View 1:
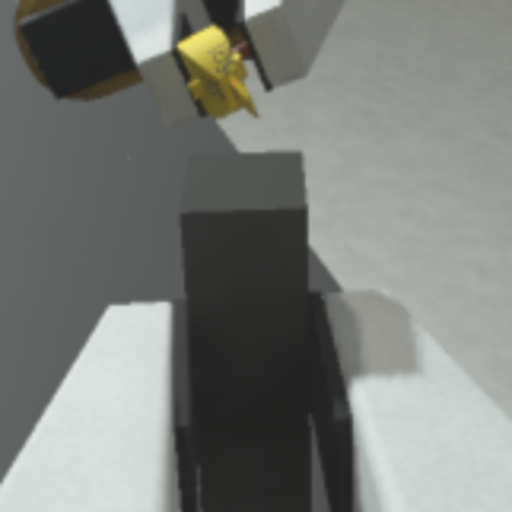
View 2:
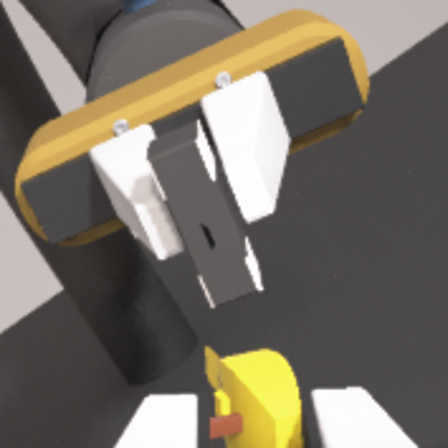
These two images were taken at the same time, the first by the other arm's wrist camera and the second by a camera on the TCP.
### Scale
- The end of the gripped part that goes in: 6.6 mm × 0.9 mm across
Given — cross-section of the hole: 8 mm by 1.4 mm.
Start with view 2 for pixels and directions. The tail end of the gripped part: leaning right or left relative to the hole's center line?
Right
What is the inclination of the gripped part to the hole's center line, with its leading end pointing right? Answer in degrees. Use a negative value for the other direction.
-19
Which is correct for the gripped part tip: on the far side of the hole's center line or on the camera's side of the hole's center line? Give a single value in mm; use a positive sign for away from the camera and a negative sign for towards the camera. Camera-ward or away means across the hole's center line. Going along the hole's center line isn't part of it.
-3.6
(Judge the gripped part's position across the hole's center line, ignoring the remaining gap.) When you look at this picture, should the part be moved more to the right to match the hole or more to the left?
right
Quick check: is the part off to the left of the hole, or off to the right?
It's off to the left.
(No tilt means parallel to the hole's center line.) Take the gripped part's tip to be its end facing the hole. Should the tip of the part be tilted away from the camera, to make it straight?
No
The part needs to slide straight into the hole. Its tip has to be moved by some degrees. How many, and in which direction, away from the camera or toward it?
8 degrees, toward the camera.
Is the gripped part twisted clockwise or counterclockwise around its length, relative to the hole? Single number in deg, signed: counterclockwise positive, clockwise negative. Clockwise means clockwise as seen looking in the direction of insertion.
-20
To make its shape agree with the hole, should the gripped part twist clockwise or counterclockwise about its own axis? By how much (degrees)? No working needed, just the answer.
20° counterclockwise
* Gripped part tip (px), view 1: (253, 107)
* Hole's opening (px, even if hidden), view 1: (253, 319)
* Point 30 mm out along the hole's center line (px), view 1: (253, 215)
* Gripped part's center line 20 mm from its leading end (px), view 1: (216, 74)
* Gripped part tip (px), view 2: (207, 360)
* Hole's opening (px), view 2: (208, 236)
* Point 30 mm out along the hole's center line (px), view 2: (211, 290)
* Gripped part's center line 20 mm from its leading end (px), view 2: (254, 406)
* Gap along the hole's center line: 65.5 mm
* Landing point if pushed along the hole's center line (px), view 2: (202, 222)
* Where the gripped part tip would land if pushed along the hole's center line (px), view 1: (251, 292)
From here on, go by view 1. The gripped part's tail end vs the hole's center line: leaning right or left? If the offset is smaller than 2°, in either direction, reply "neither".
Left
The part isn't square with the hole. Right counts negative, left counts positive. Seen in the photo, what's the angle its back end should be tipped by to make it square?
-21°
